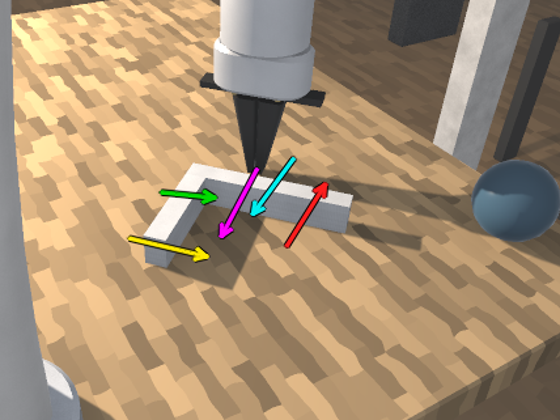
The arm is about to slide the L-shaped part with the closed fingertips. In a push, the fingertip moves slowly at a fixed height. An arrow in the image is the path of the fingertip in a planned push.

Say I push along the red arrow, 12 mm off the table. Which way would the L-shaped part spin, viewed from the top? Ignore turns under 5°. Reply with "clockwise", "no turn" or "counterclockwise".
counterclockwise
